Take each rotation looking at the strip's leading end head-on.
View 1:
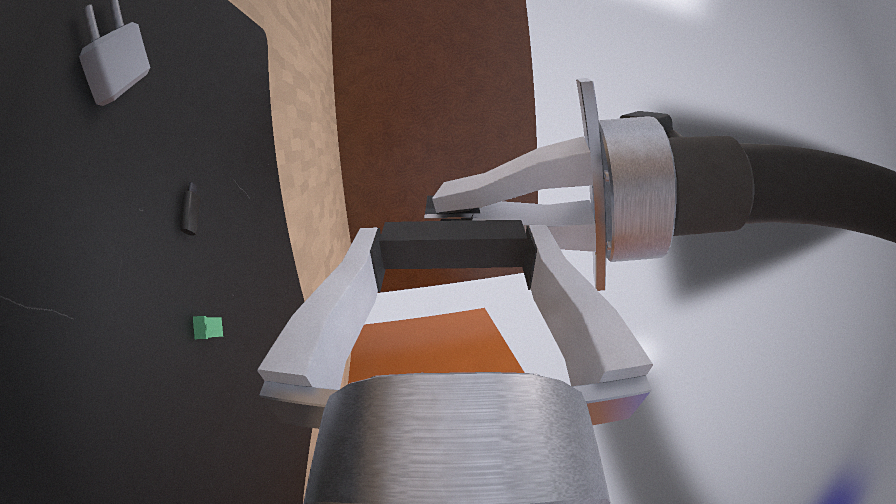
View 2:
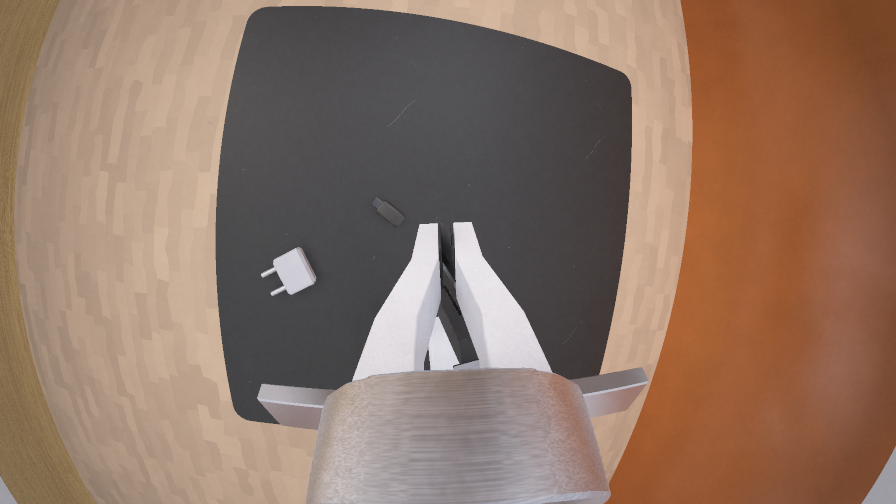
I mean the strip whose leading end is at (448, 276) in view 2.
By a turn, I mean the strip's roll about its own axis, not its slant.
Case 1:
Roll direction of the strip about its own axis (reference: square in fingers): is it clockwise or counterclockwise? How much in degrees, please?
13 deg clockwise
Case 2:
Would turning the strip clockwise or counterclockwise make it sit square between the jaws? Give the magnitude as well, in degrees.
13 deg counterclockwise
